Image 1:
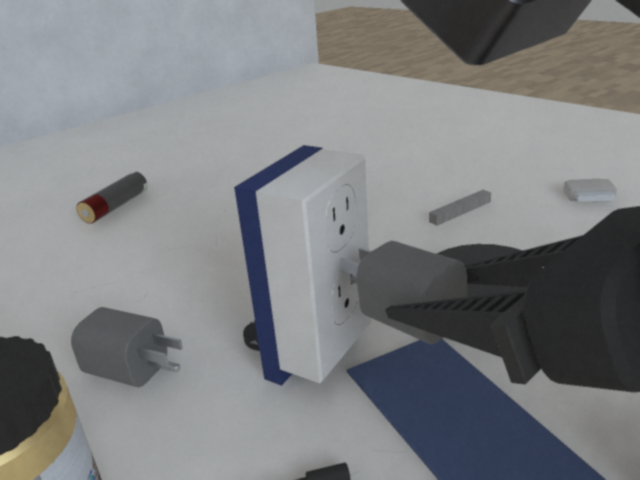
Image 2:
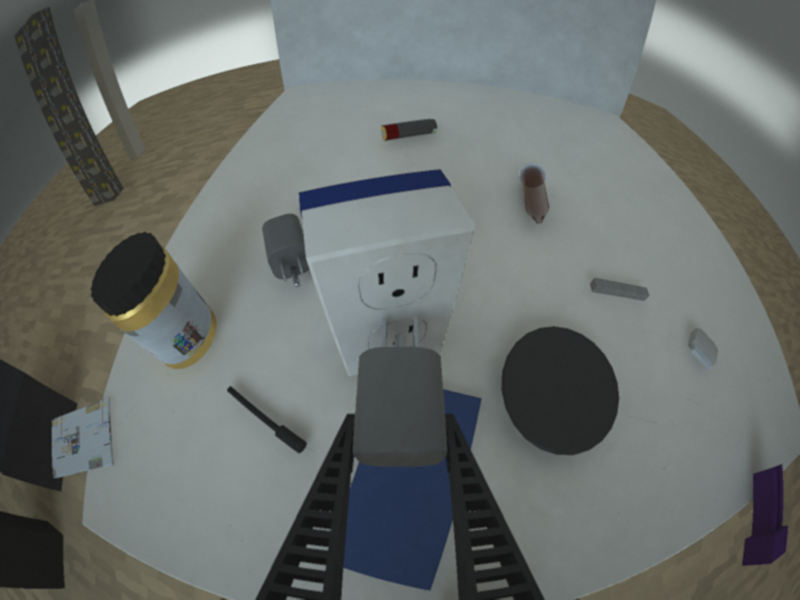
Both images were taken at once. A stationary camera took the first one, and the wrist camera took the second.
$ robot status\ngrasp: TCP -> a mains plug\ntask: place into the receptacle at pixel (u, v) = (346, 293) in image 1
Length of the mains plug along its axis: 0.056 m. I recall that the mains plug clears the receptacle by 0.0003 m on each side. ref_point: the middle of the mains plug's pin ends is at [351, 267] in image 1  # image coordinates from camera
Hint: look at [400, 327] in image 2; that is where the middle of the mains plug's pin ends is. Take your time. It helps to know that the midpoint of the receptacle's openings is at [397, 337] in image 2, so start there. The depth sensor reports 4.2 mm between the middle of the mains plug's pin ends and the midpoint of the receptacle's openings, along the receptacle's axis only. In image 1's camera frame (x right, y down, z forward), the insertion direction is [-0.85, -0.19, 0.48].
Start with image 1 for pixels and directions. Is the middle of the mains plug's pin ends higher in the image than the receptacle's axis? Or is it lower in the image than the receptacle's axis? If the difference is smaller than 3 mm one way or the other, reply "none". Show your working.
Tip at [351, 267], receptacle at [346, 293]
Gap along the axis ≈ 4.2 mm
Pushed straight in, it lands at [344, 265]
Its miss has a component of 26.5 px toward the top of the picture
Scale that way ≈ 2.0 px/mm
Offset = 26.5 / 2.0 = 13.2 mm
Answer: Higher

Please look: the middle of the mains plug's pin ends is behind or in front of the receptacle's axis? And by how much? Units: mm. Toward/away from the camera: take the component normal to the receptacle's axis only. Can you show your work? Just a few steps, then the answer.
Image 1: tip at [351, 267], receptacle at [346, 293]
Image 2: tip at [400, 327], receptacle at [397, 337]
Let g be the gap along the axis, d the offset away from image 1's camera, and s the offset downward in image 1
s ≈ -13.3 mm
In image 1 it looks -0.7 mm out along the axis: 0.9 g + 0.43 d + 0.01 s = -0.7
In image 2 it looks 2.1 mm across the axis (right is positive): 0.71 d - 0.7 s = 2.1
Solving: g = 4.2 mm, d = -10.2 mm
Answer: In front, 10.2 mm

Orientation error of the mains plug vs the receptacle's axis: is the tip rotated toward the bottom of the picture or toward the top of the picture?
Up

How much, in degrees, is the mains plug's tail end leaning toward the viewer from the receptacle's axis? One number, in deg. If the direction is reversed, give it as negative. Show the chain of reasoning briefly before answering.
If it were straight, the mains plug would be seen about 65° from end-on
It's seen about 50° from end-on
Its tail end leans 65 - 50 = 15° toward the viewer, so its tip points away from the viewer
Answer: 15

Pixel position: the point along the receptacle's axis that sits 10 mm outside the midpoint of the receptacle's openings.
[363, 298]

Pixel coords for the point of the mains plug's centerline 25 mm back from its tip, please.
[390, 282]

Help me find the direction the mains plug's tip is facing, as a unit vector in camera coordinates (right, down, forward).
[-0.68, -0.24, 0.70]

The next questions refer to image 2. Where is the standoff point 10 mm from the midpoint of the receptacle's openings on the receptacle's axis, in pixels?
[403, 355]

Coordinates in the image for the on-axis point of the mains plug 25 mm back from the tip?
[400, 381]

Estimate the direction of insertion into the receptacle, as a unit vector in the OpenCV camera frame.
[-0.27, -0.80, 0.54]

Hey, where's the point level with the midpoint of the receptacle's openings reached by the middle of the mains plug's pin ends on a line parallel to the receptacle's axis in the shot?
[397, 319]

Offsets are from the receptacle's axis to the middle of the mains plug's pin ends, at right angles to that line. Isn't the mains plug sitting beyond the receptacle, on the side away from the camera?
No

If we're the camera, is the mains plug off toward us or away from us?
toward us

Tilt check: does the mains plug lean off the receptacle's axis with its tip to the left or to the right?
Right
